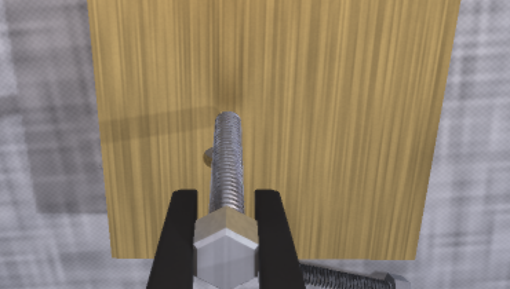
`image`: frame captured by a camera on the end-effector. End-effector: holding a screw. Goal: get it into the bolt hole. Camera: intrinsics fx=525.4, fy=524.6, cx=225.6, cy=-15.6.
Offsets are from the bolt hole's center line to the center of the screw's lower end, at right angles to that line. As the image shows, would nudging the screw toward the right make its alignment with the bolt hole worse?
Yes
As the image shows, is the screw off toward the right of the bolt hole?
Yes
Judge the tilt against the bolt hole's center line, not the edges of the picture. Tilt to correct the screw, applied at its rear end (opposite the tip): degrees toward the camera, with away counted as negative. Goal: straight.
-8°
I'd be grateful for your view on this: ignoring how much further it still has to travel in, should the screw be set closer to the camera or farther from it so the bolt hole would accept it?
farther
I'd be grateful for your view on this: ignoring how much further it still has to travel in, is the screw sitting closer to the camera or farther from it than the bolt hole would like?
closer
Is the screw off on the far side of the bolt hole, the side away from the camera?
No
